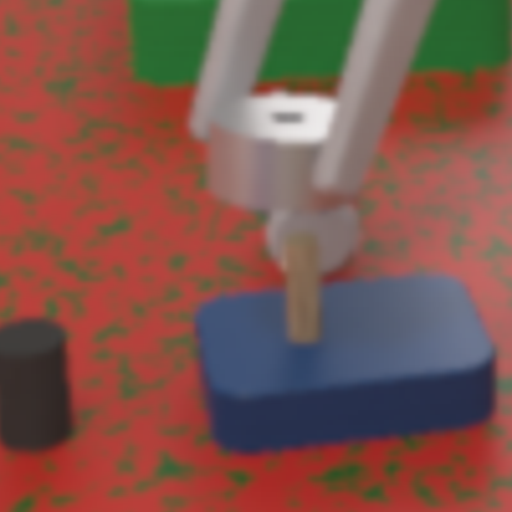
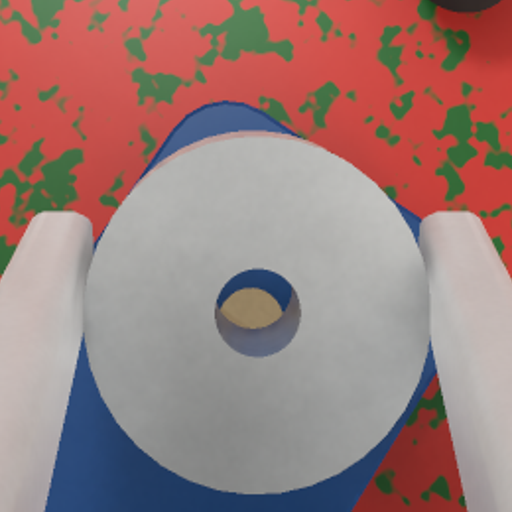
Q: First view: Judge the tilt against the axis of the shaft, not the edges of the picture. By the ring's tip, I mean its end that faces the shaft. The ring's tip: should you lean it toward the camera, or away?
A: away

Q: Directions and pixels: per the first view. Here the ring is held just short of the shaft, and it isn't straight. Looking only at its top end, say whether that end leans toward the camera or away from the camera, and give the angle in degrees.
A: Away from the camera, 7°

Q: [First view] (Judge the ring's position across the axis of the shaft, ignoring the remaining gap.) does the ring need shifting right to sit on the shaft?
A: yes

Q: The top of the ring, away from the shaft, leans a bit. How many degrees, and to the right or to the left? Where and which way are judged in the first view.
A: 5° to the right

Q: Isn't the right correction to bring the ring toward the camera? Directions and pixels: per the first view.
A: No

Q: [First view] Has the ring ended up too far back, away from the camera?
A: No
